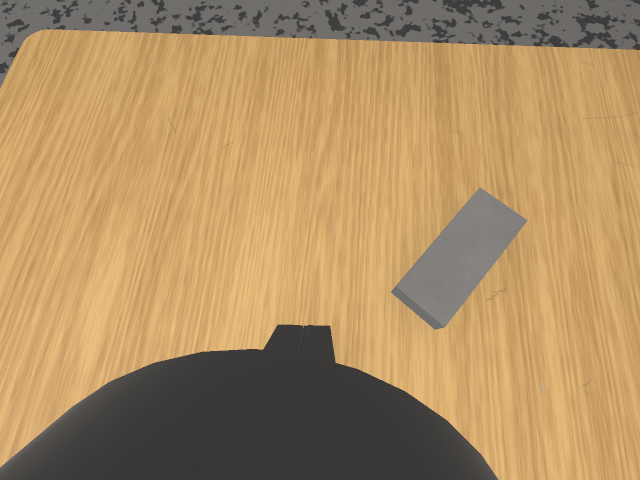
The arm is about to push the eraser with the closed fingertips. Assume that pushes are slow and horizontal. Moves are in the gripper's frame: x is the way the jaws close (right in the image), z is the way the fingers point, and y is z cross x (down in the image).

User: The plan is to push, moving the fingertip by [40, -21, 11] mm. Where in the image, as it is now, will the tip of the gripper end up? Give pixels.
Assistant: [410, 292]

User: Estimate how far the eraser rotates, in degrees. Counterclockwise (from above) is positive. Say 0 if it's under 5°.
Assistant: 0
